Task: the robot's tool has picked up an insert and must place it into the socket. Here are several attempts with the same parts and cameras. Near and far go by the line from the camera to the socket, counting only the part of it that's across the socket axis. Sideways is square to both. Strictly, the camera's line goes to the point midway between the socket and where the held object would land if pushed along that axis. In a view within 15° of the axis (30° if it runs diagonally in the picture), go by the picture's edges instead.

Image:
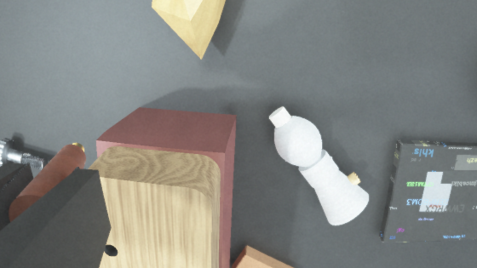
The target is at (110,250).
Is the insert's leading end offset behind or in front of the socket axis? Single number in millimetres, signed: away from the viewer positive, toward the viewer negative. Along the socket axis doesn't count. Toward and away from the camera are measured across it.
-24
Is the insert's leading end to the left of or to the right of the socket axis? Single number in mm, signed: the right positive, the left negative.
-25
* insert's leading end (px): (77,149)

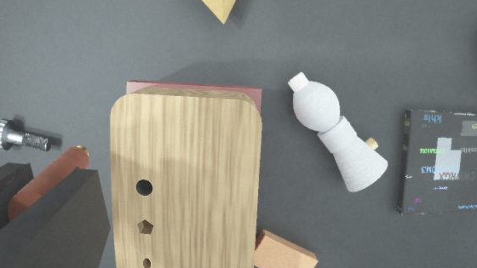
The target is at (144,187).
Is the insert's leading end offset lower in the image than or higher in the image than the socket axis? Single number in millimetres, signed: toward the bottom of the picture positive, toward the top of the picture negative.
-10
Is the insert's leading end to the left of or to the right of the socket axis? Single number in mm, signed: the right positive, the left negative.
-17
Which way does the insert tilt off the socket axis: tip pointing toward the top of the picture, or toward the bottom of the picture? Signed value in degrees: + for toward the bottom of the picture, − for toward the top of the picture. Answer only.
-7
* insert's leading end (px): (81,152)

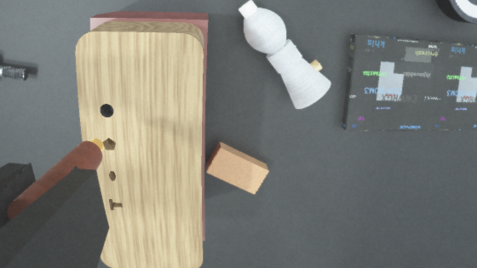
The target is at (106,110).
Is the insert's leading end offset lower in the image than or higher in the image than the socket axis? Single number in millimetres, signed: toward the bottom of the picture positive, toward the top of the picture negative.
0
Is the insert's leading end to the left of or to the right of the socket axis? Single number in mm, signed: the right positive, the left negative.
3
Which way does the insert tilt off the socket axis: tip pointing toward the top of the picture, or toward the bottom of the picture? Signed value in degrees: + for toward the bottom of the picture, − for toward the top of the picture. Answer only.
-1
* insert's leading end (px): (97,145)

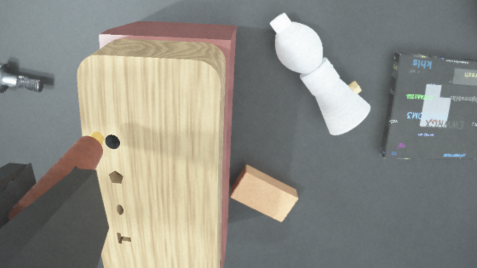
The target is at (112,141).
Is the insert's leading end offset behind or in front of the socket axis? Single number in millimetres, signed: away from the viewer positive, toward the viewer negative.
-4
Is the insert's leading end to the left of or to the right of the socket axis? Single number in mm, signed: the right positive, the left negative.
-4
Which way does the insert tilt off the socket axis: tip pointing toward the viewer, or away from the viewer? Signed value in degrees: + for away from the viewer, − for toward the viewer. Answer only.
-6
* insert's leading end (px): (97,138)

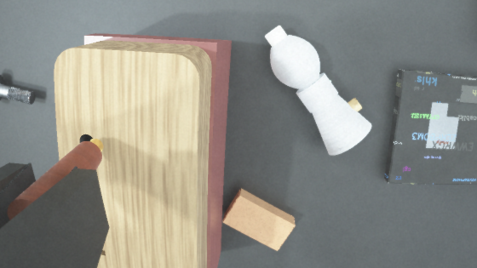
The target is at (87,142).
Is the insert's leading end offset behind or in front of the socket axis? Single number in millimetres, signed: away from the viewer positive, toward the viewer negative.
-3
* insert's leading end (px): (96,145)

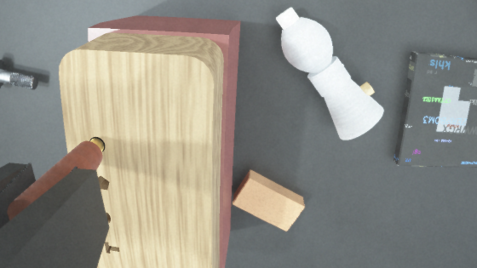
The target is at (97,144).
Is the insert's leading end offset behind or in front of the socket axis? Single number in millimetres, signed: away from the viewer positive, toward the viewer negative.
0
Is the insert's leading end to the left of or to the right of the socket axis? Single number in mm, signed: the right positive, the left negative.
0
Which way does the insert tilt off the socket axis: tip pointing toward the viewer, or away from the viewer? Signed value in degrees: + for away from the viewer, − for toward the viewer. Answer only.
0
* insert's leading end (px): (97,145)

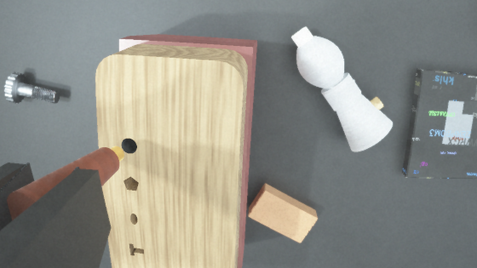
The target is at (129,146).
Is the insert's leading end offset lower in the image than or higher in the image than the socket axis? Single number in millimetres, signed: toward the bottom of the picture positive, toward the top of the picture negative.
-1
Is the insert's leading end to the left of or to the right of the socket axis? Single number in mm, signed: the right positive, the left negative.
0
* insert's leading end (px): (117,153)

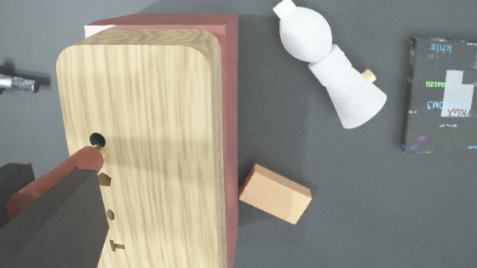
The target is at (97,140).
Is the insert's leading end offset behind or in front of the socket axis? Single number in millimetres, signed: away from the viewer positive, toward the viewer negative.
2
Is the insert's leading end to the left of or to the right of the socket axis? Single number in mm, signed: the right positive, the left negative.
2
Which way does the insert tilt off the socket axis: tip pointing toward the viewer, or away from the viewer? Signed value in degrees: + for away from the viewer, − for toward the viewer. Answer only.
3
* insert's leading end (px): (98,151)
